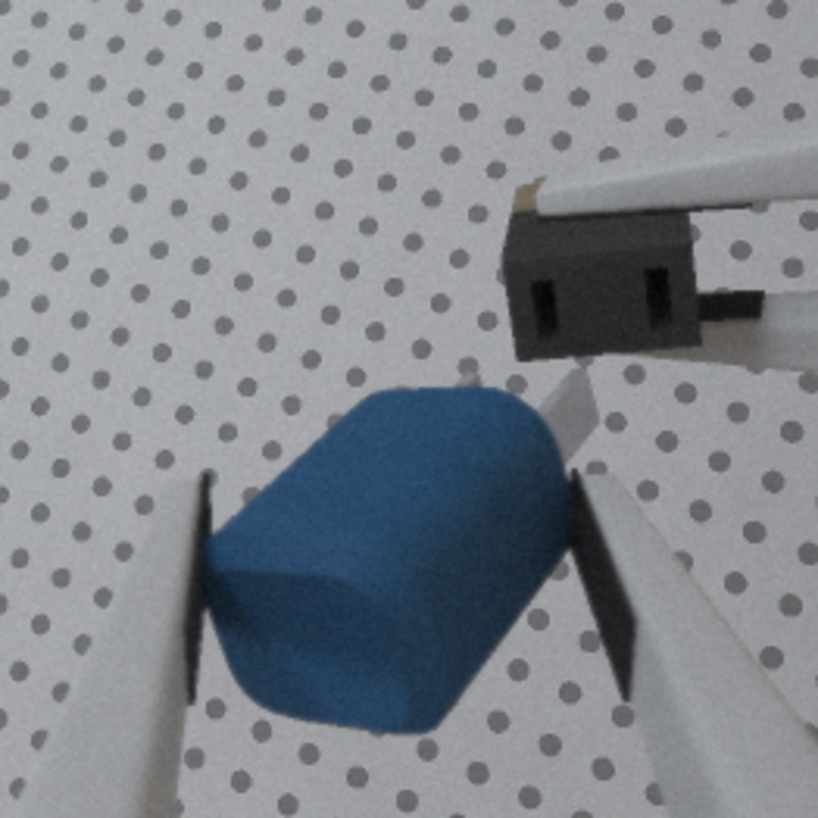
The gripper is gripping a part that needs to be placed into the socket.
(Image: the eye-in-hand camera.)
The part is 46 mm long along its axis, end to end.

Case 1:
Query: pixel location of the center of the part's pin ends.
(533, 395)

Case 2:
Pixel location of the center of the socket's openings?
(601, 303)

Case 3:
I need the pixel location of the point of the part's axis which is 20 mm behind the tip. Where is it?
(448, 488)

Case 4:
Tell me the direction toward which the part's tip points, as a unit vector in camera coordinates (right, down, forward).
[0.55, -0.41, 0.73]

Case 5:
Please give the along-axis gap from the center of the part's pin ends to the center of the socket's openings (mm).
15.5

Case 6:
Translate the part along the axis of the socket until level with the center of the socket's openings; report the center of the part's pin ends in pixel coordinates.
(541, 335)

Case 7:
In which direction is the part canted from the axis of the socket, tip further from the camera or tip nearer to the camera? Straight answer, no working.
nearer

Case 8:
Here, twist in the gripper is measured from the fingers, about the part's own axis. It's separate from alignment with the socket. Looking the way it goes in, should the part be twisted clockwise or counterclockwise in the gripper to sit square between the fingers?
It should be twisted clockwise in the gripper.

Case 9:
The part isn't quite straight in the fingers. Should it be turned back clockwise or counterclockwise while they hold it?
It should be turned back clockwise, 19.7 degrees.

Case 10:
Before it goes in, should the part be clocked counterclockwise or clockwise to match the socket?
clockwise

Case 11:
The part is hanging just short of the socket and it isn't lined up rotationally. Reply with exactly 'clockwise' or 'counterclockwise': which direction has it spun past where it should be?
counterclockwise

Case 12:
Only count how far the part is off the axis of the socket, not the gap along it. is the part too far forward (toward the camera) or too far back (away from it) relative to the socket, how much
too far back, 4.6 mm

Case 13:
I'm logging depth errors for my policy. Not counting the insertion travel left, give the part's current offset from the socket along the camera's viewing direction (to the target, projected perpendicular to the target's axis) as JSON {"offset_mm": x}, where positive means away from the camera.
{"offset_mm": 4.6}

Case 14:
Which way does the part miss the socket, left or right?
left

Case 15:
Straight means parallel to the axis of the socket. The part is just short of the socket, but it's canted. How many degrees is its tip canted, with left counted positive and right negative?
-20.3°

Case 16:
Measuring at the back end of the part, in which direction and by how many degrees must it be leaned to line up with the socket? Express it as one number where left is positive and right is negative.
-20.3°
